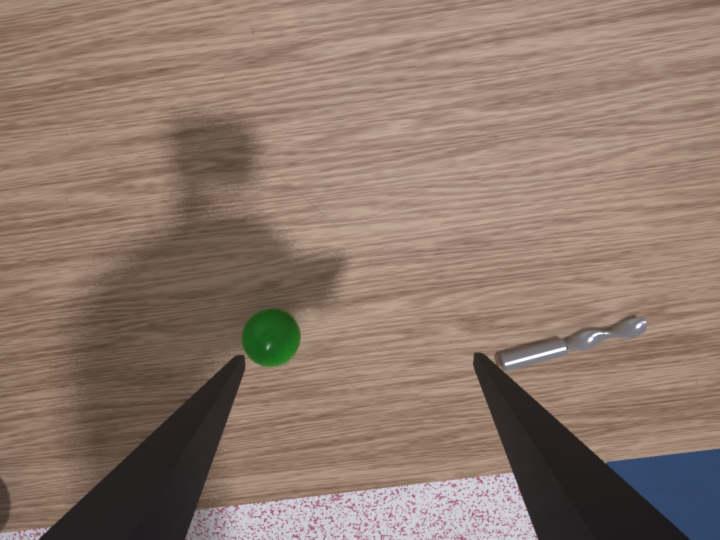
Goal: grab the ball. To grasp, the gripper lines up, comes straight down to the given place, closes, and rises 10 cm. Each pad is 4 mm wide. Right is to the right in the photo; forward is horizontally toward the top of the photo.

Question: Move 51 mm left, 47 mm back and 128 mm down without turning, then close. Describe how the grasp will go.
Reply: A finger catches its edge, and pushes it aside.
